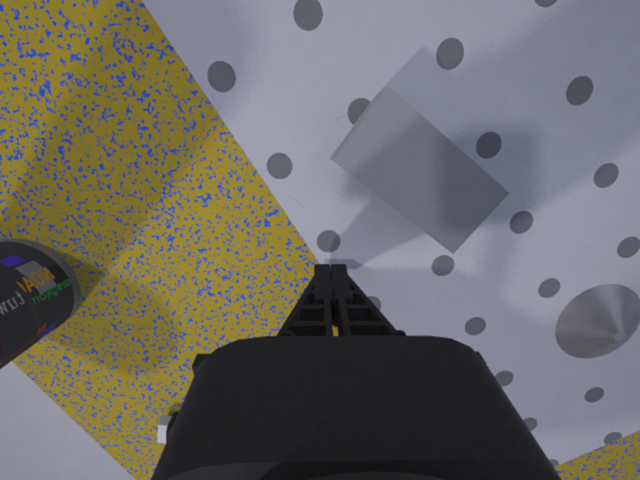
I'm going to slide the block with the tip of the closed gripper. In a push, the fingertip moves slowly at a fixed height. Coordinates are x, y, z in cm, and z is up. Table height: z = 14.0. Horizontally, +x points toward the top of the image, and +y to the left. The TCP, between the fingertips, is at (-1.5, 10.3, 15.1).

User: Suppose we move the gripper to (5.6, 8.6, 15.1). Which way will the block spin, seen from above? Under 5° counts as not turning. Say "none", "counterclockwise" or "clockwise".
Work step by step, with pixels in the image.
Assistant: The push goes from (329, 276) to (369, 130).
In the image, it goes mostly up.
The center of mass is at (414, 174).
The push's line passes left of the center of mass.
Pushing up, left of the center of mass, turns it clockwise.
Answer: clockwise
